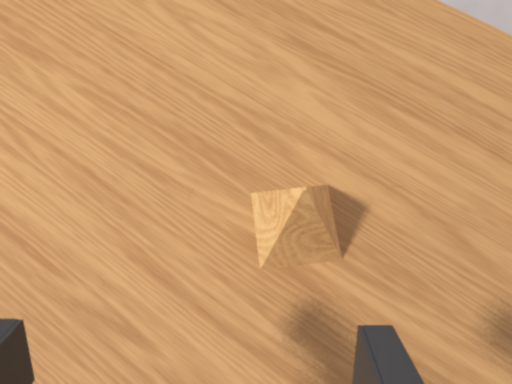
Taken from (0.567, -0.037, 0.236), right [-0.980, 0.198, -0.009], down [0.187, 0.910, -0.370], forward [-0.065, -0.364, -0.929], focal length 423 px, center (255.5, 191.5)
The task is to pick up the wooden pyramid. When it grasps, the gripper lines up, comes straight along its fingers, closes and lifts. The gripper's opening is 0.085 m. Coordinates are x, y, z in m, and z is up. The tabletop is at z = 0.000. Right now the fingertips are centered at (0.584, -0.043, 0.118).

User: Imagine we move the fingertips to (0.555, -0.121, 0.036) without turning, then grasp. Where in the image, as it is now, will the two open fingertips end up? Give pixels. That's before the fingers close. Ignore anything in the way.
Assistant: (166, 183) and (332, 185)

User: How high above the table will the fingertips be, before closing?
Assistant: 0.036 m

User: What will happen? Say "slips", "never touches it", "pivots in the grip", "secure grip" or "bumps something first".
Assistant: secure grip
